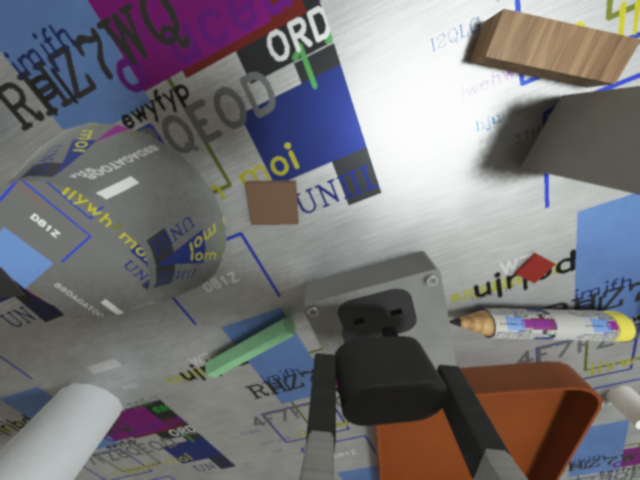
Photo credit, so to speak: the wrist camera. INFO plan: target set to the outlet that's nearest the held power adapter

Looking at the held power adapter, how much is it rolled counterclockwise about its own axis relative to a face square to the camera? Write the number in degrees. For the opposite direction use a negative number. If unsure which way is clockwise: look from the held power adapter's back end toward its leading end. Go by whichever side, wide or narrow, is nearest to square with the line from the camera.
-23

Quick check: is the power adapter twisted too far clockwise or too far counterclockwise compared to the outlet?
clockwise

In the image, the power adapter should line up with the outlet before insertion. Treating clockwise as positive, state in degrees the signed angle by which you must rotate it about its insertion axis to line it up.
-22°

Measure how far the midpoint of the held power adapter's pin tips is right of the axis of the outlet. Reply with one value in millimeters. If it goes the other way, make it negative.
-7

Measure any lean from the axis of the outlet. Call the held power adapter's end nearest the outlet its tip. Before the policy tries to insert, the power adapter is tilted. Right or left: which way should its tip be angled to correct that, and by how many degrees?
Right, 8 degrees

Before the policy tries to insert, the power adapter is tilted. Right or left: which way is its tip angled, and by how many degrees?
Left, 8 degrees

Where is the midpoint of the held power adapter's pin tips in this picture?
(367, 329)

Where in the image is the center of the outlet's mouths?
(377, 316)

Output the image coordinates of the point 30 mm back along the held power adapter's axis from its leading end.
(388, 382)

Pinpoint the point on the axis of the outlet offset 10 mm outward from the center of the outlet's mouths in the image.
(381, 330)

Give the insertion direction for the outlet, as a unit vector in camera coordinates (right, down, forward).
[0.01, -0.42, 0.91]

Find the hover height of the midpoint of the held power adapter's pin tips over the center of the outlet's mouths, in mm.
9 mm

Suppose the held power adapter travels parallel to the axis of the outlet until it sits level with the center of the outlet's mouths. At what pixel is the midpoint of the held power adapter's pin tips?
(365, 316)
